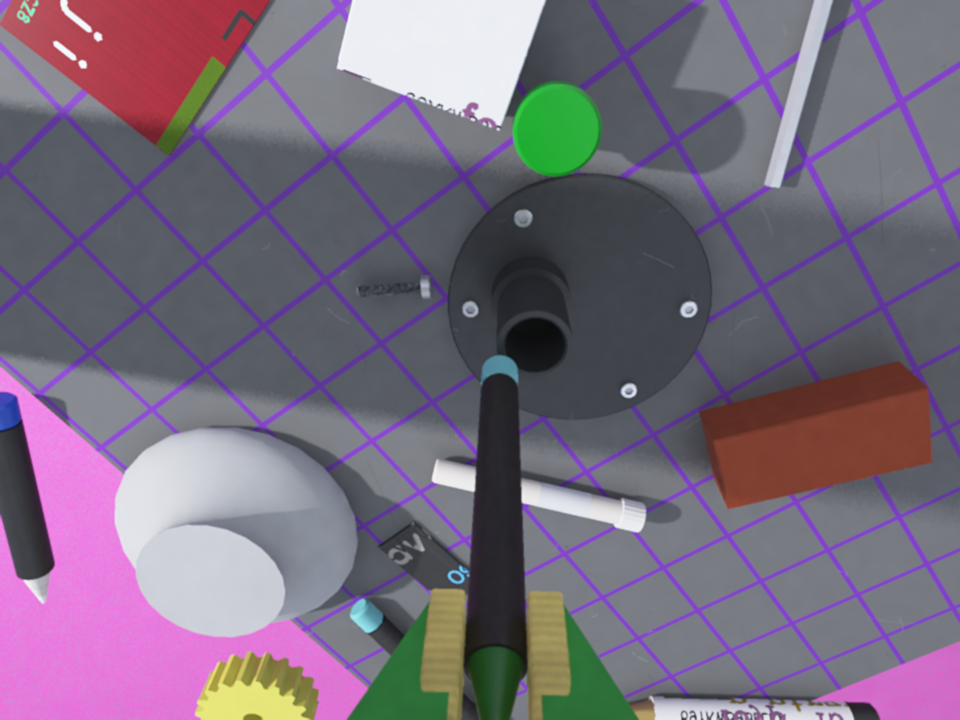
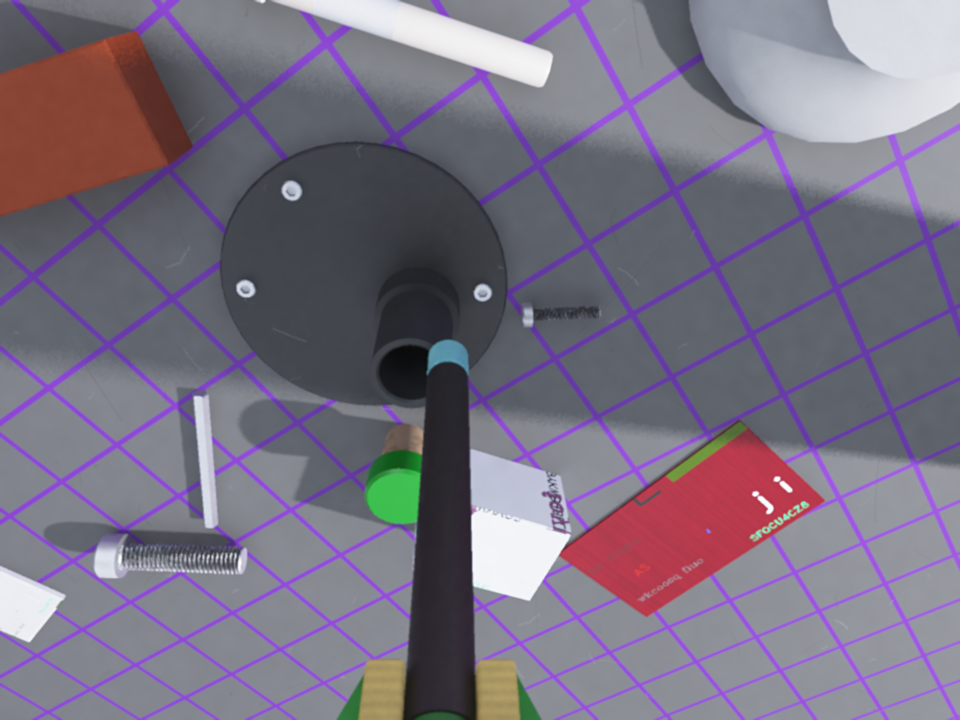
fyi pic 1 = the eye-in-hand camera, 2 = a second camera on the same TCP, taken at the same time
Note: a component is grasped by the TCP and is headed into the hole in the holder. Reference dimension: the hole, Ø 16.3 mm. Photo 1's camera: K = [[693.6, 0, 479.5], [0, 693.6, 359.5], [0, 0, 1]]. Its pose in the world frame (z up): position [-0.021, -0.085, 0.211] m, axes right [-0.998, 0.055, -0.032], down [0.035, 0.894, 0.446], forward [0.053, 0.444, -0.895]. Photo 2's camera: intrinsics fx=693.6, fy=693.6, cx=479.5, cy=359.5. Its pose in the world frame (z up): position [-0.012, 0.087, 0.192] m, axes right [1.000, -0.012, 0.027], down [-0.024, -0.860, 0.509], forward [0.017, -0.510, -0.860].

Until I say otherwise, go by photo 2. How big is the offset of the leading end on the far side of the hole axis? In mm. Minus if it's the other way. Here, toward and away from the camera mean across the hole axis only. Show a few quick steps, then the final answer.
Photo 2: leading end at (448, 355), hole at (410, 374)
Photo 1: leading end at (499, 369), hole at (534, 346)
Let g be the gap along the axis, d the offset away from photo 2's camera, and s the offset to the right in photo 2
s ≈ 9.0 mm
In photo 2 it looks -5.7 mm out along the axis: 0.53 g + 0.85 d - 0.04 s = -5.7
In photo 1 it looks 5.4 mm out along the axis: 0.43 g - 0.89 d - 0.15 s = 5.4
Solving: g = 1.2 mm, d = -7.0 mm
Answer: -7.0
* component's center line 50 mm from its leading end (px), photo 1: (498, 480)
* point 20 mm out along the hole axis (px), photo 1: (538, 382)
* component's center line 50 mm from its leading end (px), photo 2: (445, 491)
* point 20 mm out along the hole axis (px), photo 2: (405, 420)
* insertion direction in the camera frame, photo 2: [-0.03, -0.51, 0.86]
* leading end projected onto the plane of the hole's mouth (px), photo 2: (448, 352)
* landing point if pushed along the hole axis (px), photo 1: (499, 367)
